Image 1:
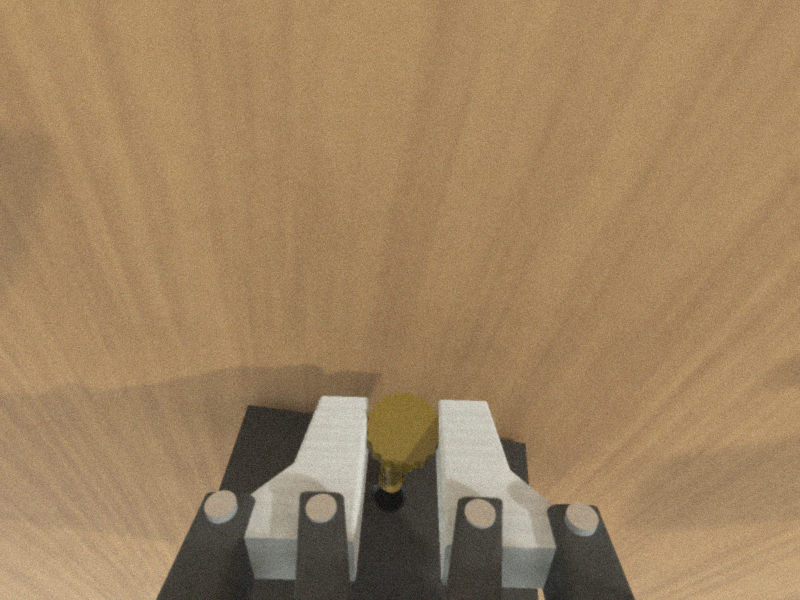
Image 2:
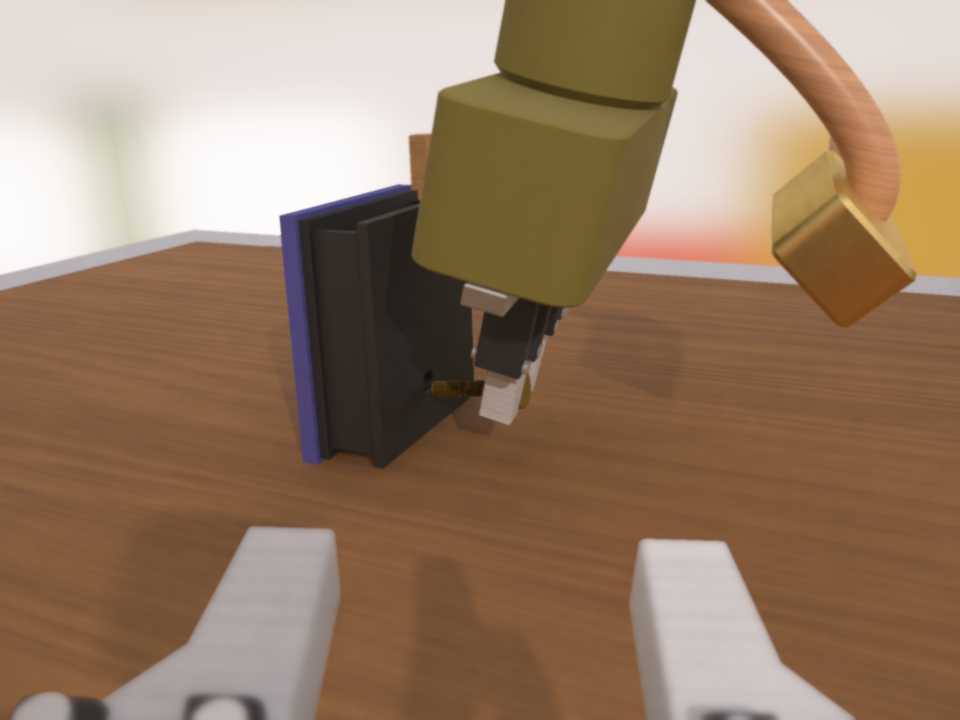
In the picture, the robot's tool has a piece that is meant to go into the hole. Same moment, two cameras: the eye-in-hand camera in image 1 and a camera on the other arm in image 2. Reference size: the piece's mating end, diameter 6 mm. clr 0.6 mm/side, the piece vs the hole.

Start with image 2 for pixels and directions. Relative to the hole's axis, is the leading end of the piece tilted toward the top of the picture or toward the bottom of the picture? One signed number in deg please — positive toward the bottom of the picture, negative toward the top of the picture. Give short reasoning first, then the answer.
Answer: Leading end at (434, 389)
30 mm back along its center line: (511, 388)
If it were straight, that would be at (512, 398)
The difference has a component of 10.3 px toward the top of the picture
At about 2.88 px/mm, that's 10.3 / 2.88 = 3.6 mm
Its back end leans asin(3.6 / 30) = 7° that way, so its leading end points toward the bottom of the picture
Answer: 7
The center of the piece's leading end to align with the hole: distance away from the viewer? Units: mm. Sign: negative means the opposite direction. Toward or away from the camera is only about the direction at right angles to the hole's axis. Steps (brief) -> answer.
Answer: Image 2: leading end at (434, 389), hole at (428, 381)
Image 1: leading end at (390, 480), hole at (389, 494)
Let g be the gap along the axis, d the offset away from image 2's camera, and s the offset downward in image 2
s ≈ 2.3 mm
In image 2 it looks 2.7 mm out along the axis: 0.9 g + 0.44 d = 2.7
In image 1 it looks -0.4 mm across the axis (right is positive): -0.96 d + 0.27 s = -0.4
Solving: g = 2.5 mm, d = 1.1 mm
Answer: -1.1
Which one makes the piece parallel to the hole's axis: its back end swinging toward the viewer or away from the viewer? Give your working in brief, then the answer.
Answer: If it were straight, the piece would be seen about 65° from end-on
It's seen about 62° from end-on
Its back end leans 65 - 62 = 3° toward the viewer, so its leading end points away from the viewer
Answer: away
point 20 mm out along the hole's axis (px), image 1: (397, 458)
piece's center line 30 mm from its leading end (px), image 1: (401, 435)
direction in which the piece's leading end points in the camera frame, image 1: [-0.09, 0.58, 0.81]
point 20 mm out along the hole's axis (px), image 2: (479, 387)
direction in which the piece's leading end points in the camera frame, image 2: [-0.91, 0.02, 0.42]
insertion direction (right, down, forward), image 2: [-0.92, -0.10, 0.39]
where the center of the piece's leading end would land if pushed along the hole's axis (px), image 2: (428, 388)
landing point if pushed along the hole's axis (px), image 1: (389, 484)
